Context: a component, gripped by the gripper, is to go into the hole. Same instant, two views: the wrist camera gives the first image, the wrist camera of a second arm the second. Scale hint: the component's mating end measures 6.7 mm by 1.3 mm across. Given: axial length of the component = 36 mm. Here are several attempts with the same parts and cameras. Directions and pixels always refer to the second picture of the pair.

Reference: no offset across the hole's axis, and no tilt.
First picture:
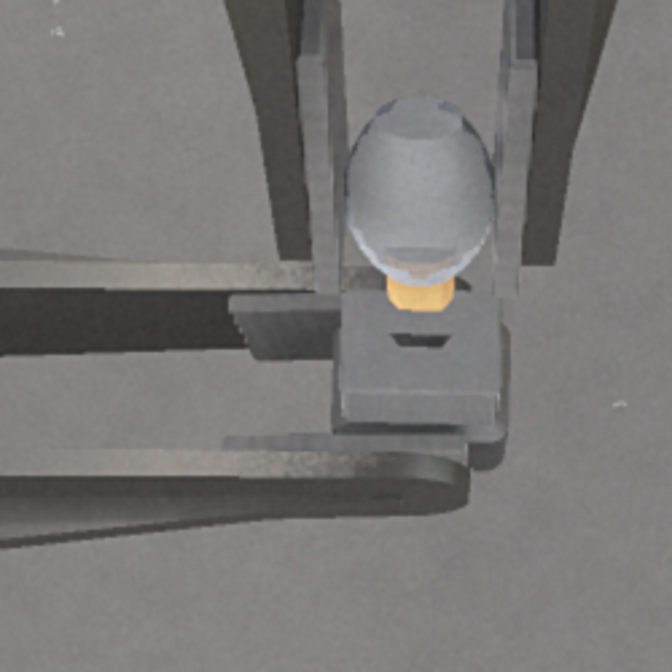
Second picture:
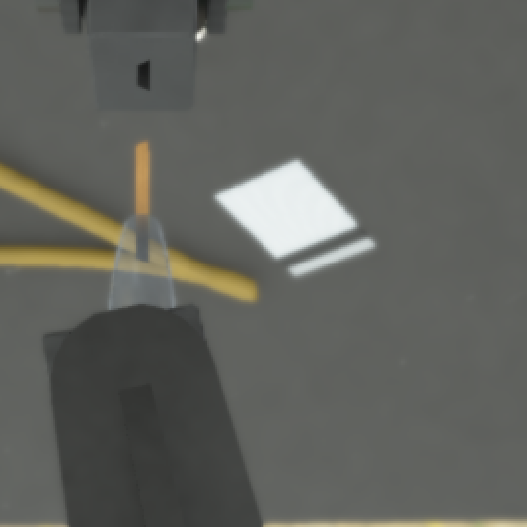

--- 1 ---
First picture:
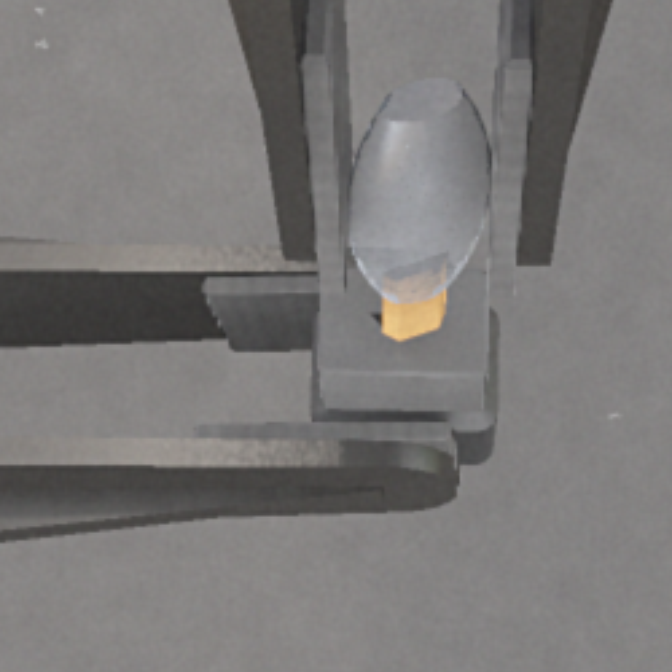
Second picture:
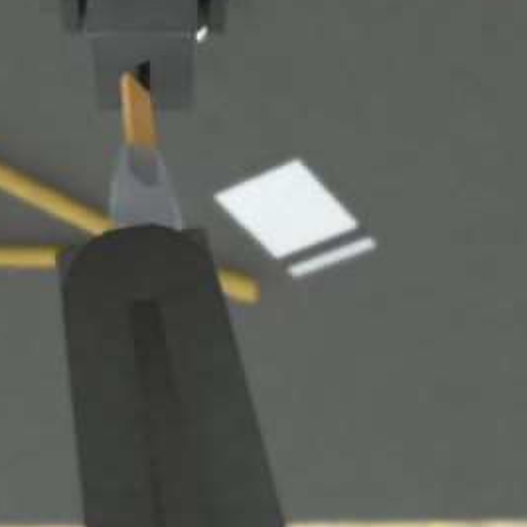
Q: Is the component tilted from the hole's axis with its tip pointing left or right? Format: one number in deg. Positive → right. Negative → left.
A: -5
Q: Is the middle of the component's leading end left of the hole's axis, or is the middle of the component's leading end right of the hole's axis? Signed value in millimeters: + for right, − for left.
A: -1.1
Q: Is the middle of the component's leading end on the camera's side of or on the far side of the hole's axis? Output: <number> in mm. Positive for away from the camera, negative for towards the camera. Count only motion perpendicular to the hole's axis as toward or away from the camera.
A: 1.4
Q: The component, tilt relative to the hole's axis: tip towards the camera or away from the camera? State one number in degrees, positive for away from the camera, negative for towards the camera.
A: -1
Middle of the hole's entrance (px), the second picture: [143, 76]

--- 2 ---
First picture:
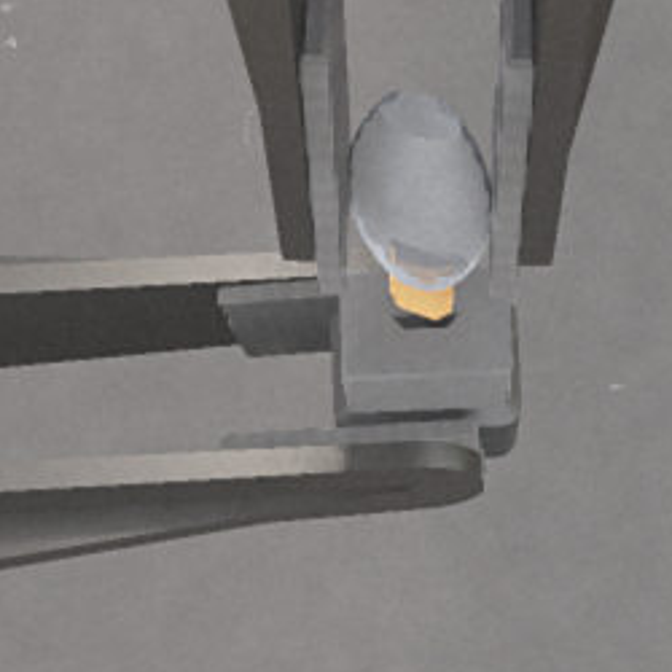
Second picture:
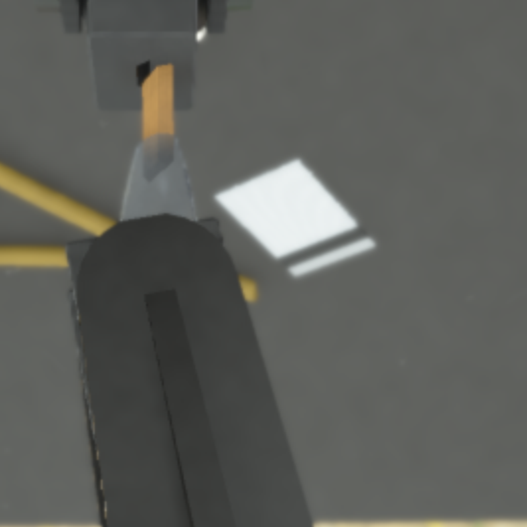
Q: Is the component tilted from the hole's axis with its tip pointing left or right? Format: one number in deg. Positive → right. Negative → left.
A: -1
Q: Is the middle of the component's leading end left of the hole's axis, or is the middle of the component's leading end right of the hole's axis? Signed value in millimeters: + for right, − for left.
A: 1.4
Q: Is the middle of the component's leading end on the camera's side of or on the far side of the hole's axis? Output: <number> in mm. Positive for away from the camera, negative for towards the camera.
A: -0.7
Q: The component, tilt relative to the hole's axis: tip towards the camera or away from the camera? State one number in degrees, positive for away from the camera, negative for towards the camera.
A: 0
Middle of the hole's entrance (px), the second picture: [143, 76]

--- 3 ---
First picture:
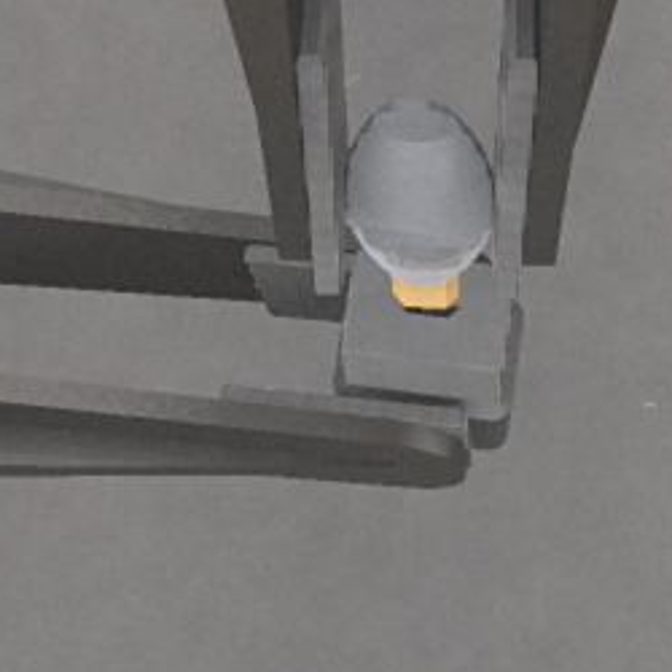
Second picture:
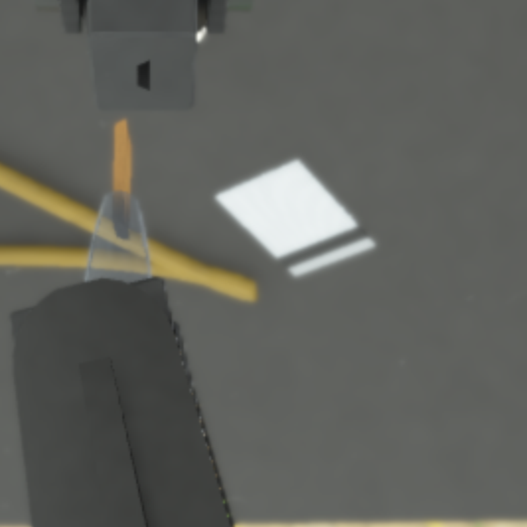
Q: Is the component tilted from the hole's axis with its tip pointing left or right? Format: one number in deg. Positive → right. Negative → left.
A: 1
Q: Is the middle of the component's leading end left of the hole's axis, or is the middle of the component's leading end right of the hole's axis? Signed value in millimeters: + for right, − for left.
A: -2.2
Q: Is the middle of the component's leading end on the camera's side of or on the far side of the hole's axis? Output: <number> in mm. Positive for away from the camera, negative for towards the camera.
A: 0.1
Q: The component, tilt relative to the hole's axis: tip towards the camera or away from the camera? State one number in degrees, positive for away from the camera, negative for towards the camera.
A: 1
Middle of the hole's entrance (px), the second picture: [143, 76]

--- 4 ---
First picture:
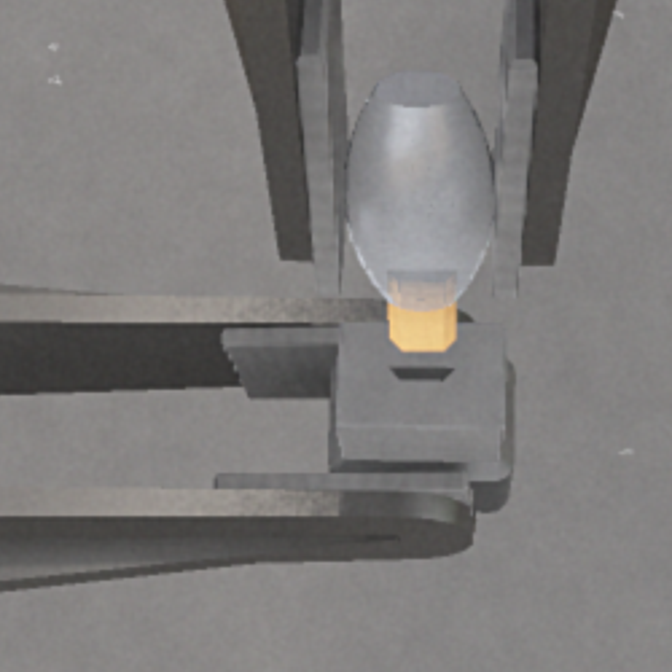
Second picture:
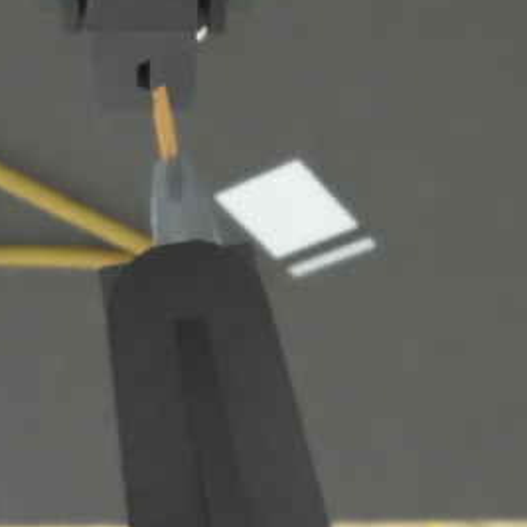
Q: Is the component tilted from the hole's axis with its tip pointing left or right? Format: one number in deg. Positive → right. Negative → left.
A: -10
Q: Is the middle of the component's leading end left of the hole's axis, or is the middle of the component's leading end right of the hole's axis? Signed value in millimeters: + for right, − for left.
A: 1.8
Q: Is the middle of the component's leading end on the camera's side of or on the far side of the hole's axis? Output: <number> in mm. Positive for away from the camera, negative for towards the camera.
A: 0.1
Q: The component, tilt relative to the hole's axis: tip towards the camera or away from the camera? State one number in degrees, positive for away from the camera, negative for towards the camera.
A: 1
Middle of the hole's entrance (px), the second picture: [143, 76]

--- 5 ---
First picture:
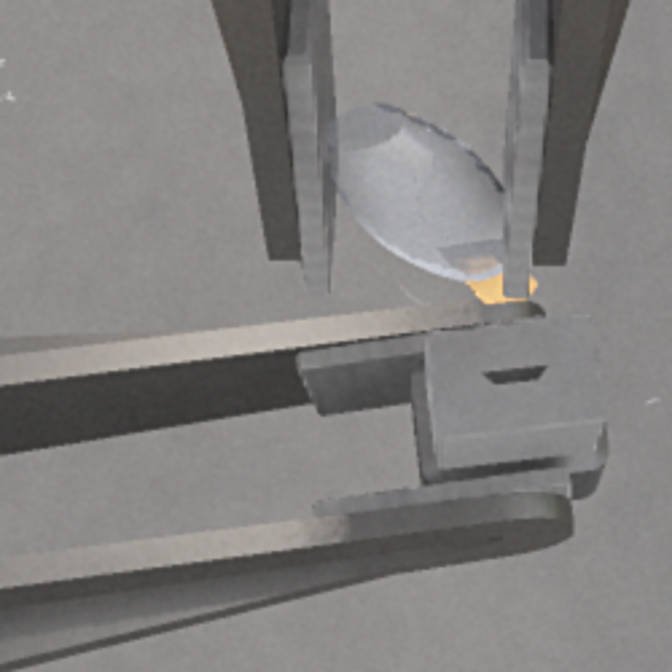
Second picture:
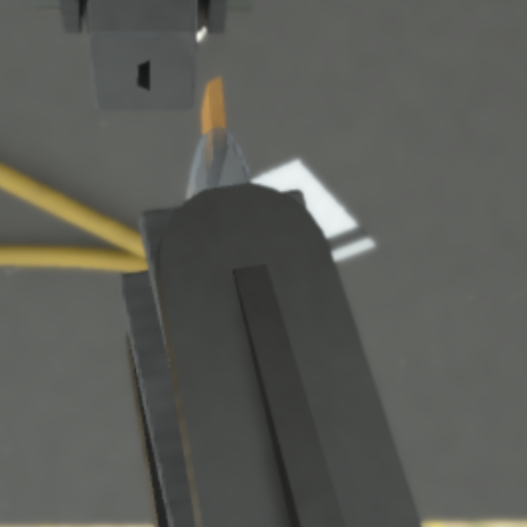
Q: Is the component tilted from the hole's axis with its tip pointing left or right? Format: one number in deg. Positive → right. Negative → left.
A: -2
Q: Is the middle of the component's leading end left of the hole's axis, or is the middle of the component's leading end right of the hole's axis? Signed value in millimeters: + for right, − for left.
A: 7.5
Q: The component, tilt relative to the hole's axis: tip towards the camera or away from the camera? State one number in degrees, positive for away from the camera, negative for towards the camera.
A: 21
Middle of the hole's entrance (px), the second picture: [143, 76]
